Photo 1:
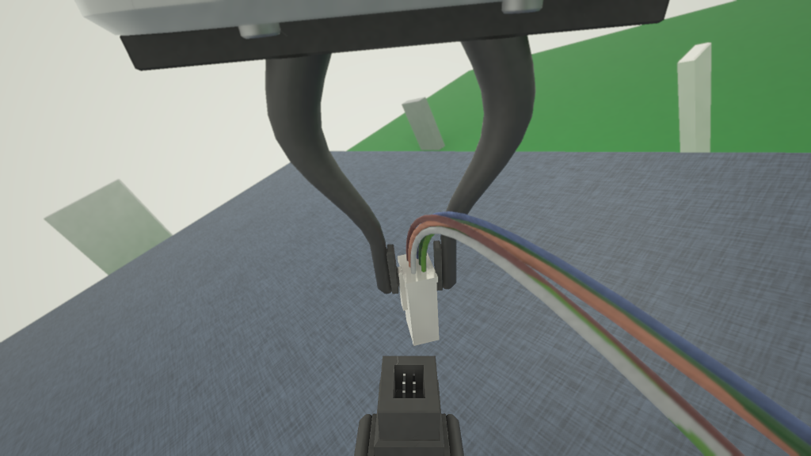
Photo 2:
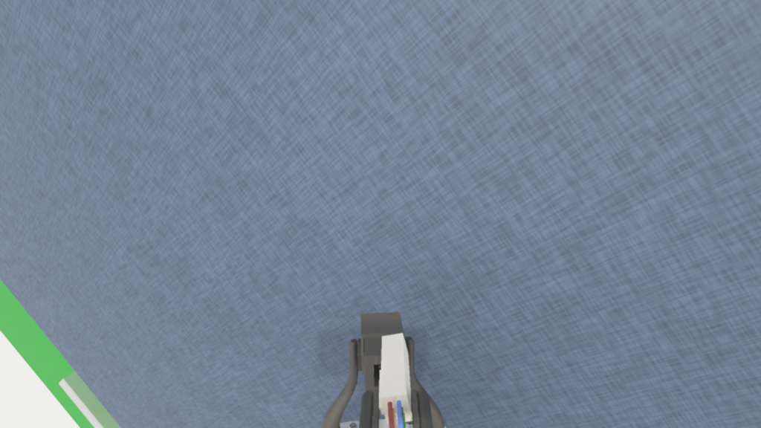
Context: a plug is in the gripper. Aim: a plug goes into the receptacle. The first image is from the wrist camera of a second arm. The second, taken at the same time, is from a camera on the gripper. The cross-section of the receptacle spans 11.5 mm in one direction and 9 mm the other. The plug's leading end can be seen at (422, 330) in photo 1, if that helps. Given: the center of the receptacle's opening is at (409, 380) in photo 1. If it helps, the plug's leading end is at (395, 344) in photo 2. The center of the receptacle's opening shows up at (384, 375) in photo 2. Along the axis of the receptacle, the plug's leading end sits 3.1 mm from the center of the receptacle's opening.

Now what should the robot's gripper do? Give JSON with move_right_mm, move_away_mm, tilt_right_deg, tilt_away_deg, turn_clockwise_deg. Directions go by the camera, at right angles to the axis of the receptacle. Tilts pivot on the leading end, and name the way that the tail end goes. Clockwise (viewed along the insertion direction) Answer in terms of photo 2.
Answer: {"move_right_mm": -6.0, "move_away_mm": 17.0, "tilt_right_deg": 5, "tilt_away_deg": -7, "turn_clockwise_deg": 12}
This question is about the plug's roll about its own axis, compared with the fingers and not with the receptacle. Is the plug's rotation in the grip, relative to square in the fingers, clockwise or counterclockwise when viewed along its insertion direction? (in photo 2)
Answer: Counterclockwise
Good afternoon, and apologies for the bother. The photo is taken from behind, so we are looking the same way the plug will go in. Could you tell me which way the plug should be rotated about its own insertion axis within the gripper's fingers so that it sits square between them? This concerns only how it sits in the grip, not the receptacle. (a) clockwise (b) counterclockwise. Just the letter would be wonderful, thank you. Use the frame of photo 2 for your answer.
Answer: a
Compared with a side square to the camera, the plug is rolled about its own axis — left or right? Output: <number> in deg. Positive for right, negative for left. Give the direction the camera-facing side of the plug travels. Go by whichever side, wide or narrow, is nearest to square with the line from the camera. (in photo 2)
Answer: -11
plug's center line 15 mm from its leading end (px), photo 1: (419, 298)
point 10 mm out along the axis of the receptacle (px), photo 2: (385, 393)
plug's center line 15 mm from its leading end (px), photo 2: (395, 375)
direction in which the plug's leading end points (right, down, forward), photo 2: [0.02, -0.38, 0.92]
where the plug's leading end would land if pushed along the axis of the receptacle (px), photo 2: (394, 339)
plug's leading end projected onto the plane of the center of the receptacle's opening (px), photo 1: (422, 337)
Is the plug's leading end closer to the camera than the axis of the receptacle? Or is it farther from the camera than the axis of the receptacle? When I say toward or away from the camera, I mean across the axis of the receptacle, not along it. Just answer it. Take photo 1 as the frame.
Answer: farther
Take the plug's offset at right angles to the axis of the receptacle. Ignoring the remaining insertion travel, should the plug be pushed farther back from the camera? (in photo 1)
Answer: No.
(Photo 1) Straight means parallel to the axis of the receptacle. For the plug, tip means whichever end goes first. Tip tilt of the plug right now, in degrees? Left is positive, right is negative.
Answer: -4°
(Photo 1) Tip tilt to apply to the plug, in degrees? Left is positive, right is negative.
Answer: +4°
